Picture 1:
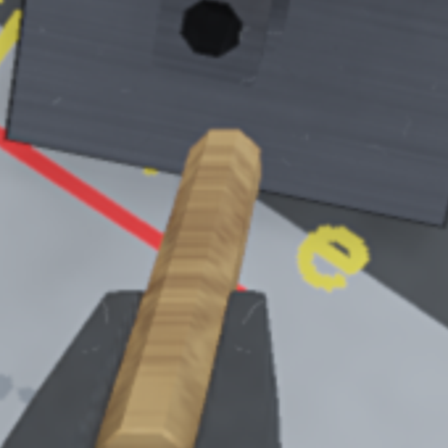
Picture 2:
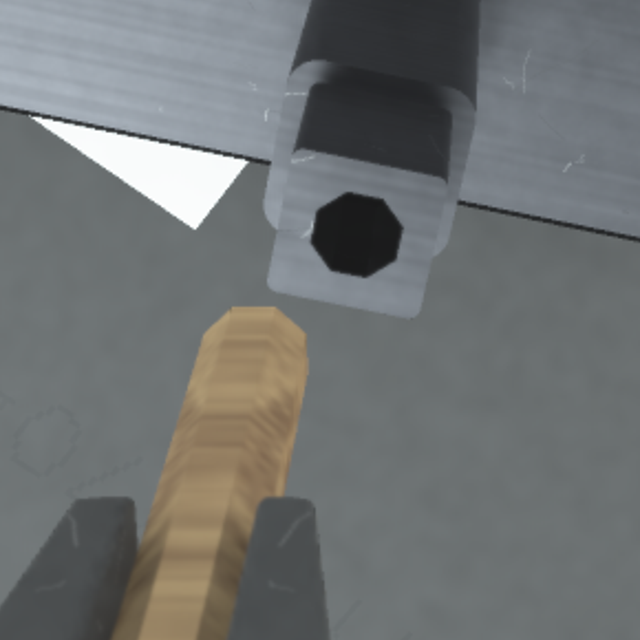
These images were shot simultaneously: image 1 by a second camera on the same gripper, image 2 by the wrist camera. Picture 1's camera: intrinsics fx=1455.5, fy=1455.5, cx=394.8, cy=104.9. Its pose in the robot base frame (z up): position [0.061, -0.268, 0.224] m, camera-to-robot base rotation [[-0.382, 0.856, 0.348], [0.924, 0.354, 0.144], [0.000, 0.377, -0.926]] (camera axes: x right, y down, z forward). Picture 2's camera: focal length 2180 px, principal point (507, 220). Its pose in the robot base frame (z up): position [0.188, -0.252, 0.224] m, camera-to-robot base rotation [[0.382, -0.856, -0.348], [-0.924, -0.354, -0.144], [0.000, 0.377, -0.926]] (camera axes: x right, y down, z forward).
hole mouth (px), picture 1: (211, 28)
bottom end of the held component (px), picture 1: (226, 160)
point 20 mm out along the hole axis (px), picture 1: (188, 91)
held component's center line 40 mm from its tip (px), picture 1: (168, 383)
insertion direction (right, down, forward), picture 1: [0.00, -0.38, 0.93]
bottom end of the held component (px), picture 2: (256, 351)
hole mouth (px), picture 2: (356, 235)
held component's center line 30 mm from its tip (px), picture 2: (197, 589)
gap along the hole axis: 29.4 mm
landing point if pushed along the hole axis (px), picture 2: (295, 191)
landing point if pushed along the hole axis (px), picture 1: (252, 58)
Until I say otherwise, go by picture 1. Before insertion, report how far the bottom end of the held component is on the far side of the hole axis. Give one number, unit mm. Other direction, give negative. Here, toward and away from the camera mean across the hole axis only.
2.1
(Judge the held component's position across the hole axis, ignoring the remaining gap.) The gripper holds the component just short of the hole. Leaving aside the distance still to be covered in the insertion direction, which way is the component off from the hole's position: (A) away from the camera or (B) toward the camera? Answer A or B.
A
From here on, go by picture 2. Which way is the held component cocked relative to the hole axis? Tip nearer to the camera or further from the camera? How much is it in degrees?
0°
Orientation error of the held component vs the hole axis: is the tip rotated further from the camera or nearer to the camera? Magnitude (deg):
0°
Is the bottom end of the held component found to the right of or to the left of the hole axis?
left
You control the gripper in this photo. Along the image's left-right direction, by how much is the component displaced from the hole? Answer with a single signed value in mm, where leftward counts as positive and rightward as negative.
+5.4 mm
